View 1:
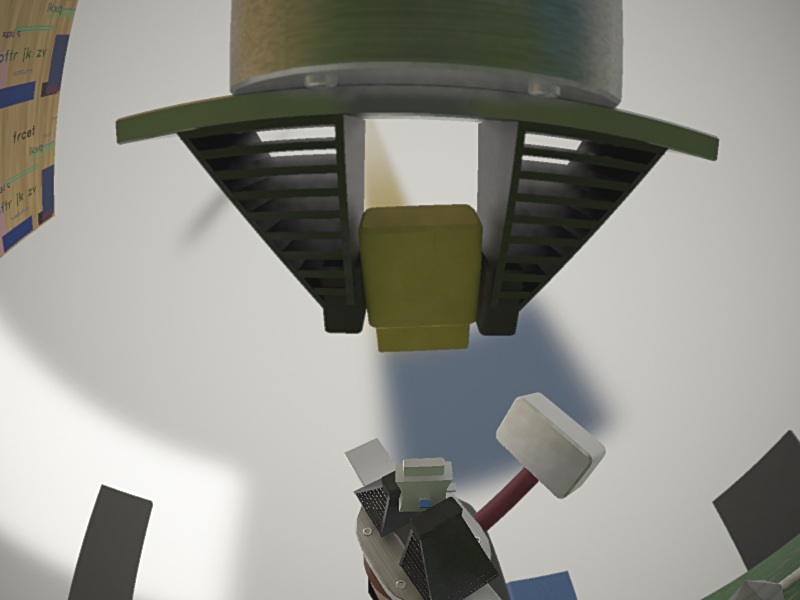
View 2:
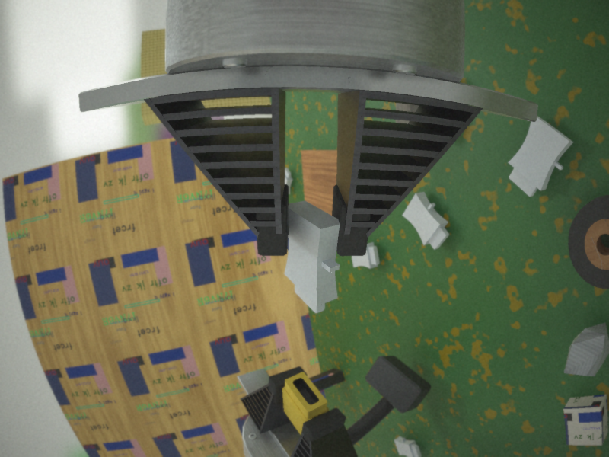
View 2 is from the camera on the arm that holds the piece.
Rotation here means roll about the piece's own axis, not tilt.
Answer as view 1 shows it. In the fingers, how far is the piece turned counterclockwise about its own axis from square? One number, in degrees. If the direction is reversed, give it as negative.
-31

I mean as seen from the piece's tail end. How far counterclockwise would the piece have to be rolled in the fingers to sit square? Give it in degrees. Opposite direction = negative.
-31

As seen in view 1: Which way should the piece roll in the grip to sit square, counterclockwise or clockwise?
Counterclockwise

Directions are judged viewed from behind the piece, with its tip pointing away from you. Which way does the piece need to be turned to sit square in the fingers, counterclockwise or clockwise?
Clockwise
